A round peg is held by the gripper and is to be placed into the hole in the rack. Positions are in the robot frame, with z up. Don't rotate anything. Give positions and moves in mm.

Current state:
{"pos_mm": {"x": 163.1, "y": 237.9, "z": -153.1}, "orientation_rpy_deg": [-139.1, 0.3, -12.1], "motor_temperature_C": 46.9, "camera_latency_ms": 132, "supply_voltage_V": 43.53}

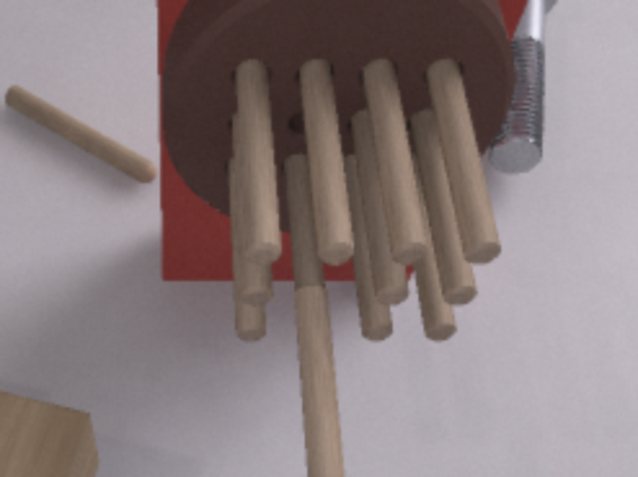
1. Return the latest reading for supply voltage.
43.53 V
